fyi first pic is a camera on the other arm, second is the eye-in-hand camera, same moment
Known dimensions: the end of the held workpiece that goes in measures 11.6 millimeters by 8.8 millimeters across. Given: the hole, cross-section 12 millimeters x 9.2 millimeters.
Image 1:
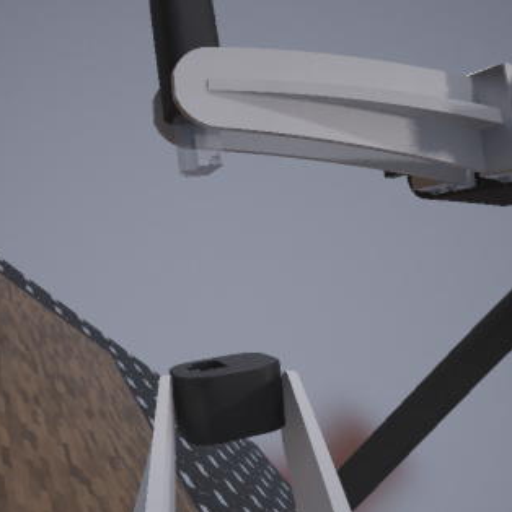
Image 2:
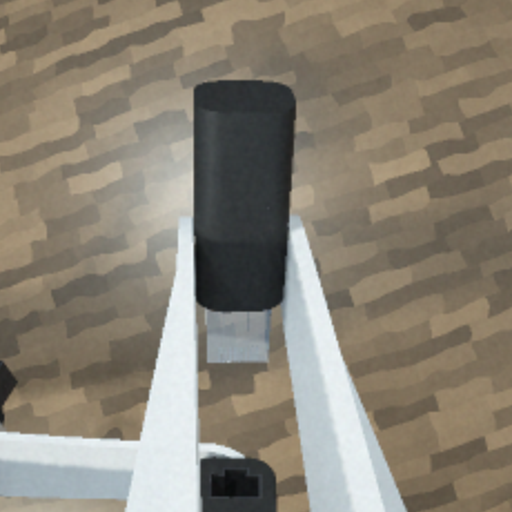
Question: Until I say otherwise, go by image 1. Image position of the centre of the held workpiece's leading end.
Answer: (203, 171)

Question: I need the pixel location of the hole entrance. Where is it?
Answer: (209, 365)

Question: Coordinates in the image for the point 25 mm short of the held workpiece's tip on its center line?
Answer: (191, 80)

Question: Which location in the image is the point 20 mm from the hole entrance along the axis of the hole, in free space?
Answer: (198, 285)

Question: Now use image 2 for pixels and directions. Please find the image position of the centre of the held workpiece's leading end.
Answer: (236, 351)

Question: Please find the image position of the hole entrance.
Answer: (235, 486)

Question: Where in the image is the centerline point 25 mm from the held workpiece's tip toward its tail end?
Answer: (239, 242)

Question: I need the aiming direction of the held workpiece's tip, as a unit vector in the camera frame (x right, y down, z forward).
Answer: [-0.02, 0.86, 0.52]

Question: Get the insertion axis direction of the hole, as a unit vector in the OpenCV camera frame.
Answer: [0.00, 0.86, 0.52]

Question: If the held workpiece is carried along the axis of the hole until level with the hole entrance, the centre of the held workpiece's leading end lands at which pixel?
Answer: (235, 502)

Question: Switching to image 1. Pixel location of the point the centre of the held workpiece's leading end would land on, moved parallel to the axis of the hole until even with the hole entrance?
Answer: (228, 361)

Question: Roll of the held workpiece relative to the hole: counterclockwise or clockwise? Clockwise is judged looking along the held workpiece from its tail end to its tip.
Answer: Counterclockwise

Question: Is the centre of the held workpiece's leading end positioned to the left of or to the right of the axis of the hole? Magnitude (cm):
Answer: Right, 0.50 cm

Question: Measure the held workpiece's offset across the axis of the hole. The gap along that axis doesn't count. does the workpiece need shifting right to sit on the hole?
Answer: no
